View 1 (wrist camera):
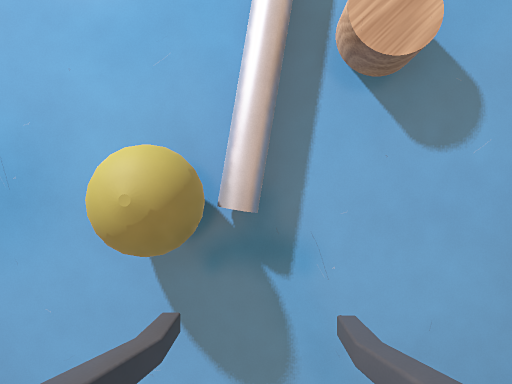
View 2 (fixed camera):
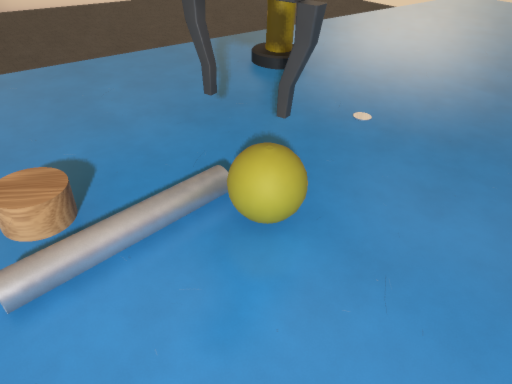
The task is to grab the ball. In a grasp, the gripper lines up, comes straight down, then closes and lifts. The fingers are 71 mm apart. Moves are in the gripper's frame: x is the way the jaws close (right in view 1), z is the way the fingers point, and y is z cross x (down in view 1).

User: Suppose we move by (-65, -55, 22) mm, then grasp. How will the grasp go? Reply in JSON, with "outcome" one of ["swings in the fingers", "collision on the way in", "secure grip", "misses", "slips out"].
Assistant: {"outcome": "secure grip"}

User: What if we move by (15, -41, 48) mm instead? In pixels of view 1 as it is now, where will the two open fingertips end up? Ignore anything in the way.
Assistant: (226, 224) and (343, 226)

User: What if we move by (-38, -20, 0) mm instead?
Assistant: (98, 276) and (253, 279)
